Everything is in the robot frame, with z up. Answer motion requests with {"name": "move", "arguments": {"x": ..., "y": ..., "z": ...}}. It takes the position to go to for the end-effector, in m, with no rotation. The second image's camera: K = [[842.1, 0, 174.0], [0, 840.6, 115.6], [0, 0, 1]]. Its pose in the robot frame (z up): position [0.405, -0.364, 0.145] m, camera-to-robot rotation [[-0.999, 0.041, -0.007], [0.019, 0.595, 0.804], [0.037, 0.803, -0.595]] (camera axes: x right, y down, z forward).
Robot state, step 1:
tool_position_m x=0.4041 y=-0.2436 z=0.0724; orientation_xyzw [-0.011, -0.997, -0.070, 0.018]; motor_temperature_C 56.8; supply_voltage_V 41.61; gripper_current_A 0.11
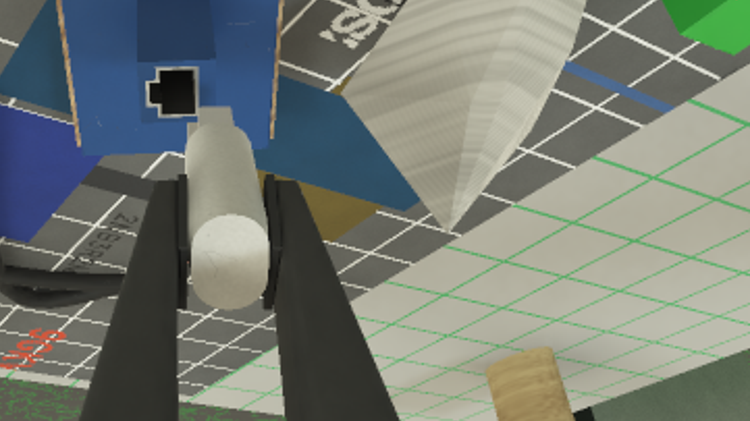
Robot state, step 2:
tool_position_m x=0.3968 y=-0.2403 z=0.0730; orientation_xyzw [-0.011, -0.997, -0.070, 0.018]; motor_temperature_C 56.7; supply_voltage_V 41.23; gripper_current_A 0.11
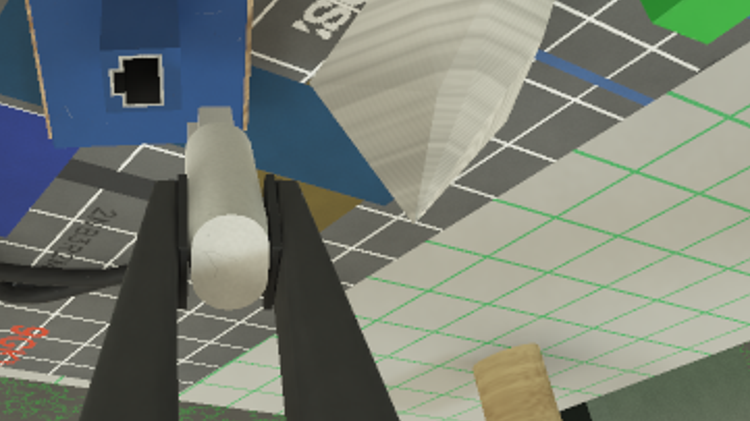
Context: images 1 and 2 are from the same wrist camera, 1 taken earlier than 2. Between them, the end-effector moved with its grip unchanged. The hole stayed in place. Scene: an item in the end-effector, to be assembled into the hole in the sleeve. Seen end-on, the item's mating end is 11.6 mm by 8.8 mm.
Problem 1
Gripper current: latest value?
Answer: 0.11 A
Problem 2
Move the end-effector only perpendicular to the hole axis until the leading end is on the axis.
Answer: {"name": "move", "arguments": {"x": 0.4112, "y": -0.2475, "z": 0.0716}}
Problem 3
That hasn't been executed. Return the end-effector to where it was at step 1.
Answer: {"name": "move", "arguments": {"x": 0.4041, "y": -0.2436, "z": 0.0724}}
